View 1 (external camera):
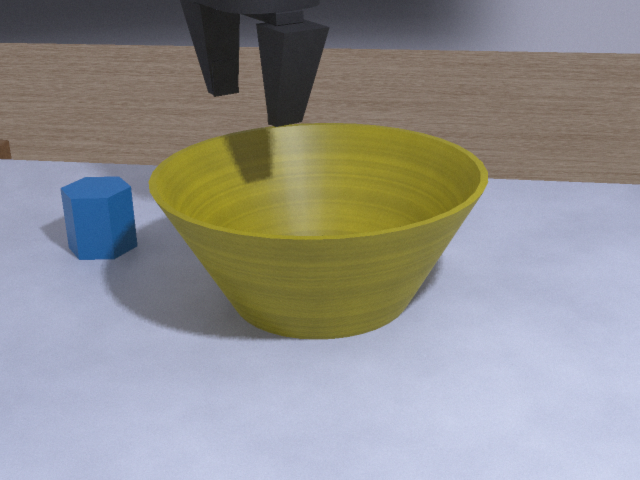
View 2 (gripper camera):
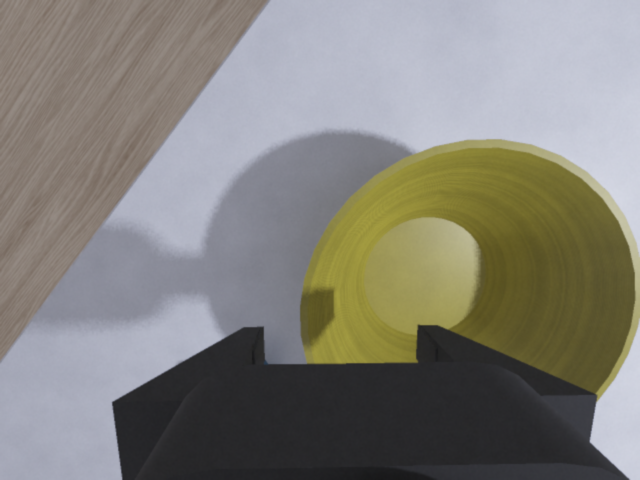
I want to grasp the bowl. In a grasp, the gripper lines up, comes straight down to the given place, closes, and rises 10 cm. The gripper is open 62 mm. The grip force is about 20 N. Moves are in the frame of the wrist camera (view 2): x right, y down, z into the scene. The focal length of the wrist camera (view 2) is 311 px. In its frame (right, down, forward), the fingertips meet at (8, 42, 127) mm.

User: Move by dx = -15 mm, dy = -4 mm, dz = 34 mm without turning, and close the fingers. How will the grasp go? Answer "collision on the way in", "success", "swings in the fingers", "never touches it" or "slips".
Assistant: swings in the fingers

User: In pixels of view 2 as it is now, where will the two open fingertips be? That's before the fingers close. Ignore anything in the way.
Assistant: (246, 312) and (367, 311)

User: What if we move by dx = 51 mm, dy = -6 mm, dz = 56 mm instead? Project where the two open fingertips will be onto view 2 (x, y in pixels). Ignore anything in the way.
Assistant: (368, 300) and (473, 299)
